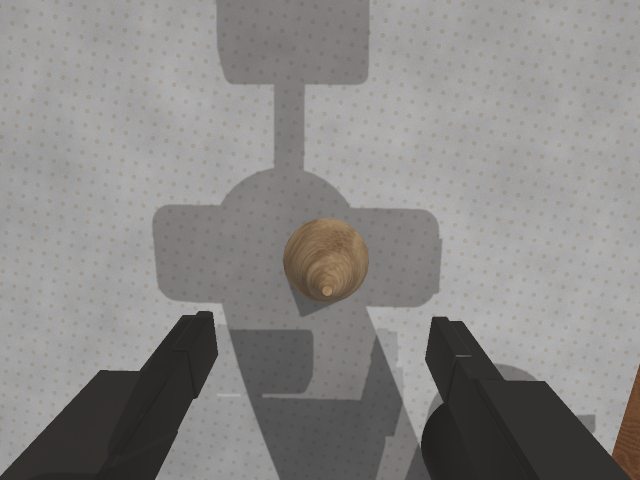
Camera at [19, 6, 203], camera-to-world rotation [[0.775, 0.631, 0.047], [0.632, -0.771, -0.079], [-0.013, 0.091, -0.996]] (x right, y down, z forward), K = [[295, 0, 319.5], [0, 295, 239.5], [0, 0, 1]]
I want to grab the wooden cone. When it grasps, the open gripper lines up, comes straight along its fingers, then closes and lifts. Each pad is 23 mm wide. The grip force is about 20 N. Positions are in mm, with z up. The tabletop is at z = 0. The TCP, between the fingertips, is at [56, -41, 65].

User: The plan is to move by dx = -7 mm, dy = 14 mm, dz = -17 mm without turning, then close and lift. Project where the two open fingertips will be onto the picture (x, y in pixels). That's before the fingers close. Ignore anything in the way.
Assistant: [232, 294] and [423, 298]

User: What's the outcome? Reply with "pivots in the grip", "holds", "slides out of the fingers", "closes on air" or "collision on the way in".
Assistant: holds
